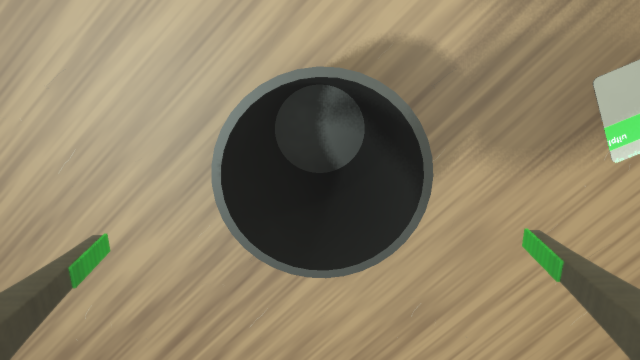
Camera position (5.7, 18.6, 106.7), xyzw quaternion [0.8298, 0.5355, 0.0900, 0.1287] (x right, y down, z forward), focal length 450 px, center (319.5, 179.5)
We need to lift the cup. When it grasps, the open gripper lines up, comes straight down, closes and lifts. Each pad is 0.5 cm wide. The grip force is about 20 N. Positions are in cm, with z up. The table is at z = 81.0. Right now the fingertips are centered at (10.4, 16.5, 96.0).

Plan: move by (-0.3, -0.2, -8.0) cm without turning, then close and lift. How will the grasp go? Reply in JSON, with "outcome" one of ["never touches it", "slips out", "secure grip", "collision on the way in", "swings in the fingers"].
{"outcome": "secure grip"}

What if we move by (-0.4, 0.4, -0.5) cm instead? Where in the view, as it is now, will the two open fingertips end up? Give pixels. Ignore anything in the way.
(122, 217) and (524, 212)

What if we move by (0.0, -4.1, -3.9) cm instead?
(57, 237) and (362, 233)

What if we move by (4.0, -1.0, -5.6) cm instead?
(202, 271) and (467, 268)

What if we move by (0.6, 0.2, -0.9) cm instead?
(141, 241) and (521, 237)

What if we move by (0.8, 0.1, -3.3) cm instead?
(168, 217) and (489, 213)

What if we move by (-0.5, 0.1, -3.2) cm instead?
(147, 183) and (478, 179)

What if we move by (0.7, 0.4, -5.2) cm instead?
(190, 191) and (478, 188)
